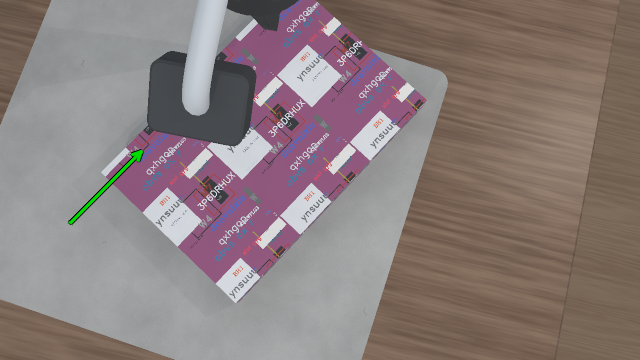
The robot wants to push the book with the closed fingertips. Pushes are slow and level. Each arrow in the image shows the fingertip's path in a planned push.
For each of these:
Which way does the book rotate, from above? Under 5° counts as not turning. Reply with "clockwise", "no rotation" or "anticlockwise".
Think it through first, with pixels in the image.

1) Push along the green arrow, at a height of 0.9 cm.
Center of mass: [266, 138]
Path: [70, 222] to [140, 151]
Looking along the push, its line passes 6.7 cm left of the center of mass.
Pushing on the left turns it clockwise.
Answer: clockwise
